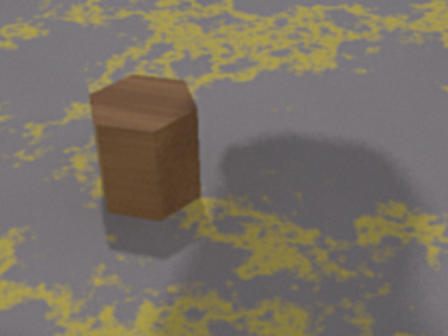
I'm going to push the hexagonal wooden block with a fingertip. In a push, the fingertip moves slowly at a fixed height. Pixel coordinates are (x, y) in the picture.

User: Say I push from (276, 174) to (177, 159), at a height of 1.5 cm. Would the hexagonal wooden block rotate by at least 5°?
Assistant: No.

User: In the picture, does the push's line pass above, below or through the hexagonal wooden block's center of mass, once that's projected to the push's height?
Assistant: Through it

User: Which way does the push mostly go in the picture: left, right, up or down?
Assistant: left
